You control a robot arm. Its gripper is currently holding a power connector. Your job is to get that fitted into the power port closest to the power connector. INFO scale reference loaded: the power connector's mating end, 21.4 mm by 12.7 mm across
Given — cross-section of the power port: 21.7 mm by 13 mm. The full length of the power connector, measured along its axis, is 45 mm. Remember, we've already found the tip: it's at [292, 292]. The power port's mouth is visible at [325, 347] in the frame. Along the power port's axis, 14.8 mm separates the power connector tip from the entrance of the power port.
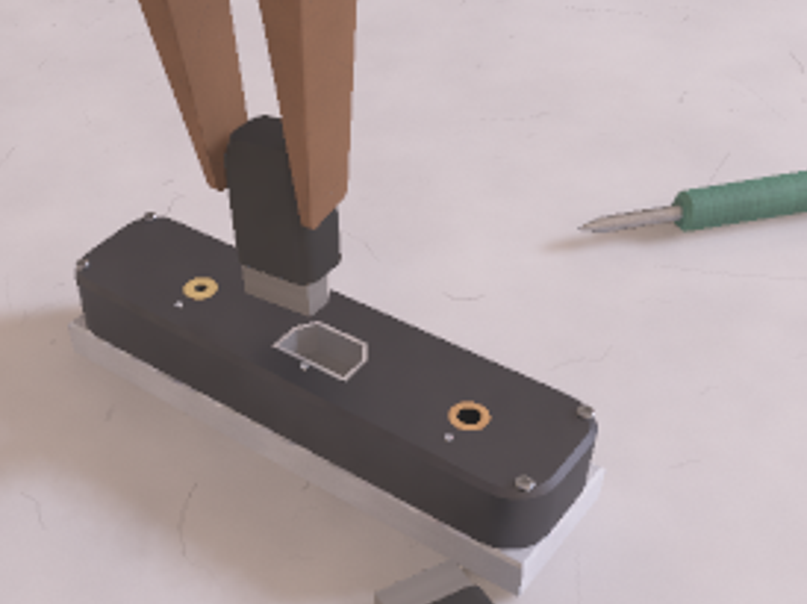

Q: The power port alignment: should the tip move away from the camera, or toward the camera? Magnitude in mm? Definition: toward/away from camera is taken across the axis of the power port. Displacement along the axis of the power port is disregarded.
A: Toward, 5 mm
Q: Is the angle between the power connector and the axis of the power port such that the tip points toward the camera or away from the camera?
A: Toward
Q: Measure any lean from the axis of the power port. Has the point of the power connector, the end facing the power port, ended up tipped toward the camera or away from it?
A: Toward the camera
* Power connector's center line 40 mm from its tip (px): [277, 151]
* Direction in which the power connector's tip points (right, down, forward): [0.12, 0.74, 0.66]
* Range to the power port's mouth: 29.9 cm
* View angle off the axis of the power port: 49 deg
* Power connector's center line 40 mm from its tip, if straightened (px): [286, 157]
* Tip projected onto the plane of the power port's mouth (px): [294, 336]
